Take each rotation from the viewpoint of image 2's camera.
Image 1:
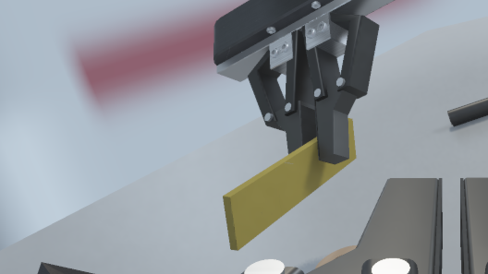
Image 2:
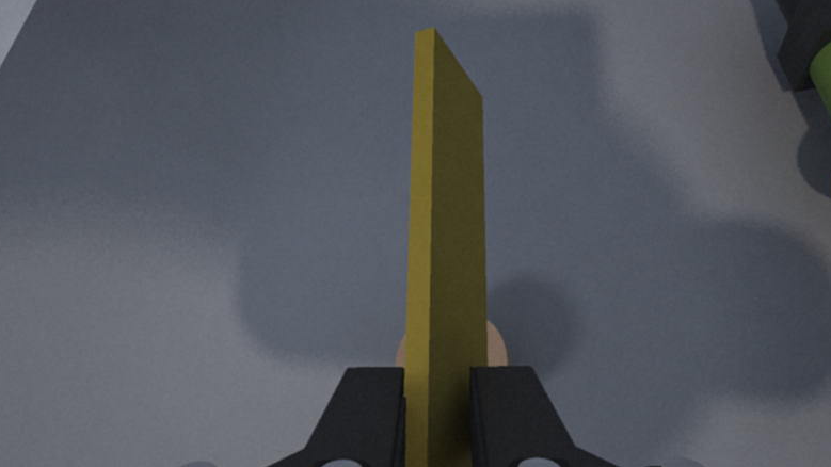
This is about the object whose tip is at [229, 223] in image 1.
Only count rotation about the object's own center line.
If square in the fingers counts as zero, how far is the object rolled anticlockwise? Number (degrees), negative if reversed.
24.5
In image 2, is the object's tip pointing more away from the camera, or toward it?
Away
